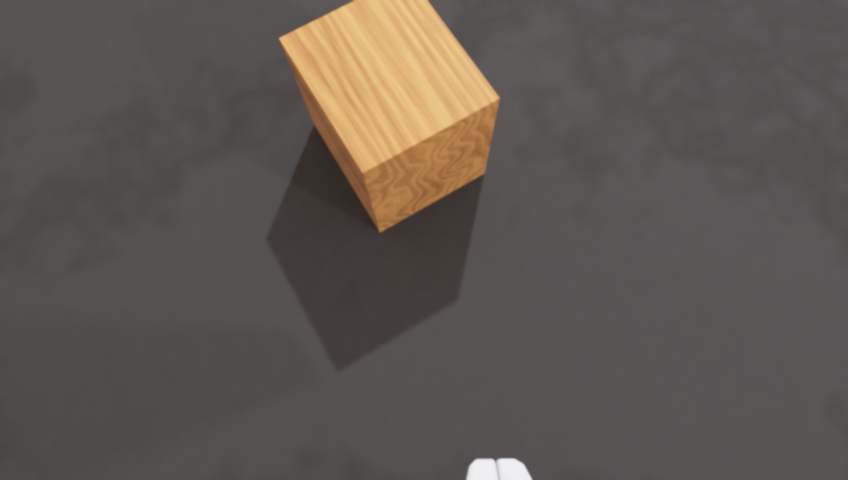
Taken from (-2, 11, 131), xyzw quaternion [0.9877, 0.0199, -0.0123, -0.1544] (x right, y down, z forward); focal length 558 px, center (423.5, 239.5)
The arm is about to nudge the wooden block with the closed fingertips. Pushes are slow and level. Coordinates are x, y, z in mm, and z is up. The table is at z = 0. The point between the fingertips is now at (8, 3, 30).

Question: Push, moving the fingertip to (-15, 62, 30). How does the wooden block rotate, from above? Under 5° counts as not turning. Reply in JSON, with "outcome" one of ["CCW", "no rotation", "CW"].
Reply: {"outcome": "CW"}
